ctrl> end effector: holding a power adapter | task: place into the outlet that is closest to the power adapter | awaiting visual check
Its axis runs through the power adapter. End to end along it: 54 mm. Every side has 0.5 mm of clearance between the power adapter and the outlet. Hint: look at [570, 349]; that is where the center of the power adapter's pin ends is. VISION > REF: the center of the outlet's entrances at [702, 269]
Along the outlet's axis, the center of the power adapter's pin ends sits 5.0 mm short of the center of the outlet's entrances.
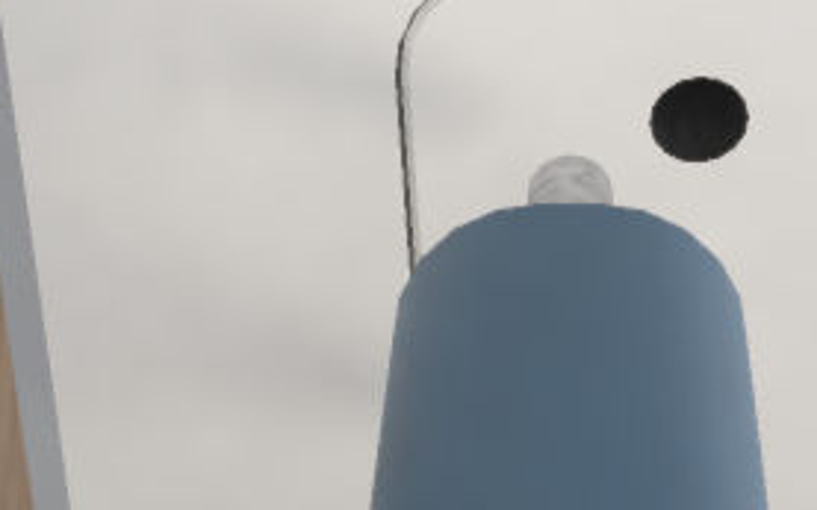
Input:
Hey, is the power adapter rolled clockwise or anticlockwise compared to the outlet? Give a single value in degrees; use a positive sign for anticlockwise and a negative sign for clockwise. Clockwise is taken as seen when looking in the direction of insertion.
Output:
-2
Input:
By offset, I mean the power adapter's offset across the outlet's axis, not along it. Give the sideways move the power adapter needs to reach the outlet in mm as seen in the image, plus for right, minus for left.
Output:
+7.6 mm
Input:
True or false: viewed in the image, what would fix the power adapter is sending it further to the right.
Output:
True
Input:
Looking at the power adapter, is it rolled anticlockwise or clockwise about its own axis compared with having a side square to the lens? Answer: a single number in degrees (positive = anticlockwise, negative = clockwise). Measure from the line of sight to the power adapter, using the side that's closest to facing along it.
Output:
0
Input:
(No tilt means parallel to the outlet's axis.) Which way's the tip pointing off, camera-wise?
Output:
Away from the camera.
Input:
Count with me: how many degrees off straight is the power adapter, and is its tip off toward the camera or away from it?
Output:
5 degrees, away from the camera.
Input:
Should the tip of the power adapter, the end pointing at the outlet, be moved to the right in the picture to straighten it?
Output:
No
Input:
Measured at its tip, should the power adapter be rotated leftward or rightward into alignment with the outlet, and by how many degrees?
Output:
Leftward, 3°
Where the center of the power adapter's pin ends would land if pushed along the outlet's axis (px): [564, 290]
